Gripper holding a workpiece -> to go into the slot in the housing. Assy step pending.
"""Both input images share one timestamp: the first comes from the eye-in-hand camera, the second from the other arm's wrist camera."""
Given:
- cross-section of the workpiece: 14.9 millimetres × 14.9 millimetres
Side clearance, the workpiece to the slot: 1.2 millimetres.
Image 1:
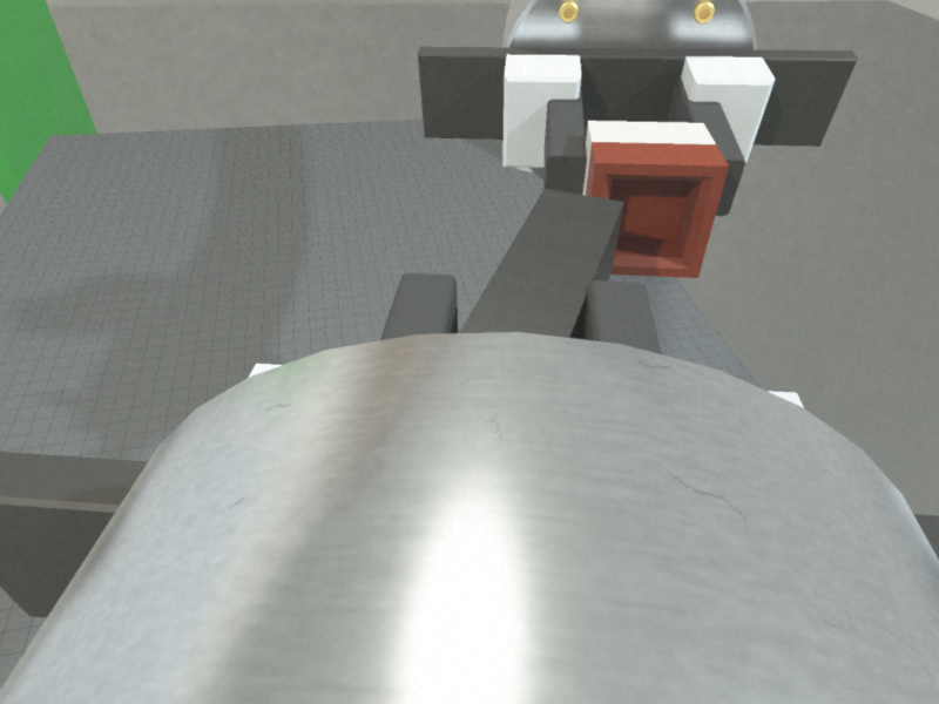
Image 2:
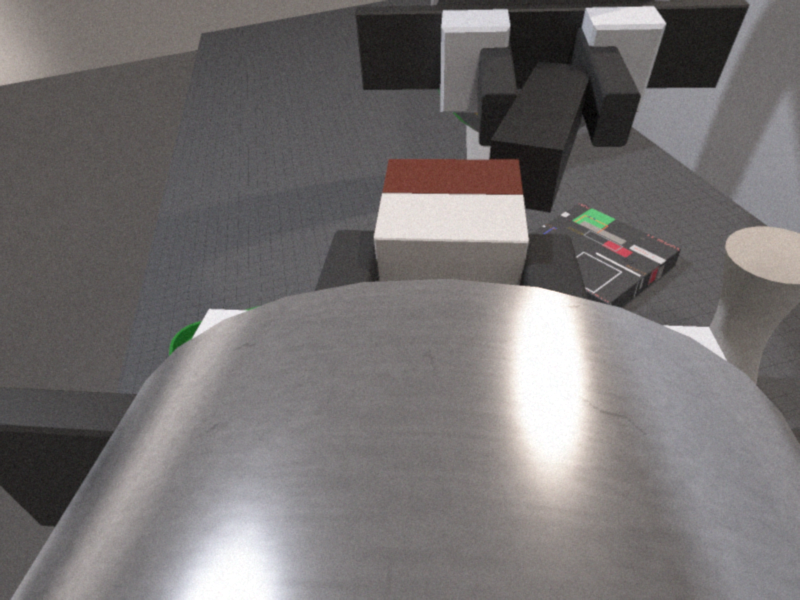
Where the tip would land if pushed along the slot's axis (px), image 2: (524, 201)
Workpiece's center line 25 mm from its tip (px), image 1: (541, 310)
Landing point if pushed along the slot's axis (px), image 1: (577, 208)
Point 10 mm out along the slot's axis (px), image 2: (452, 183)
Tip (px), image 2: (521, 177)
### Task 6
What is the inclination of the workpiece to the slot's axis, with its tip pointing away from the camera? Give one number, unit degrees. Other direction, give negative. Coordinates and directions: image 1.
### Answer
-1
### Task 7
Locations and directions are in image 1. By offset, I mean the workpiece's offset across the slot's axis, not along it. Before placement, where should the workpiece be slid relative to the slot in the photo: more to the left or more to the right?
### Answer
It should be slid more to the right.
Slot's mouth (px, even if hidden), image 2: (451, 211)
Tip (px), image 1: (579, 229)
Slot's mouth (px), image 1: (649, 223)
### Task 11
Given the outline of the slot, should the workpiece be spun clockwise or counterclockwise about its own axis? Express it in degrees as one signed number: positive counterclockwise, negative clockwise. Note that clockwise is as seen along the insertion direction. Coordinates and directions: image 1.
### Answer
0
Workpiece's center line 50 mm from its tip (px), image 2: (558, 96)
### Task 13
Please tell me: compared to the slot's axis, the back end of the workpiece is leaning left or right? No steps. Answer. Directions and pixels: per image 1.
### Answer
Left
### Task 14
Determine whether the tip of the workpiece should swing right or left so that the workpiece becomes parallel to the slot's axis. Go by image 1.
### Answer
Left
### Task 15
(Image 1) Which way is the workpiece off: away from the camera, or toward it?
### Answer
toward
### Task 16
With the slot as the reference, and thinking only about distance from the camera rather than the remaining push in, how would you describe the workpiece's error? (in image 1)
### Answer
Closer to the camera than the target
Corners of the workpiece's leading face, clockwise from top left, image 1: (544, 188), (624, 201), (613, 268), (540, 253)
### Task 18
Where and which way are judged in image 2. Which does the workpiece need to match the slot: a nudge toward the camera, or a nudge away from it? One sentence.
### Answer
It needs a nudge away from the camera.
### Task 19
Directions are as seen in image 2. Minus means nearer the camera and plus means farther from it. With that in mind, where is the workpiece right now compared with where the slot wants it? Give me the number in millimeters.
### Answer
-1.1 mm
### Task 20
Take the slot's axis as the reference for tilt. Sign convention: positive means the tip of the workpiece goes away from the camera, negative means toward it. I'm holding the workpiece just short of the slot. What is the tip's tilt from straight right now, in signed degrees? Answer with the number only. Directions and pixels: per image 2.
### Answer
-8
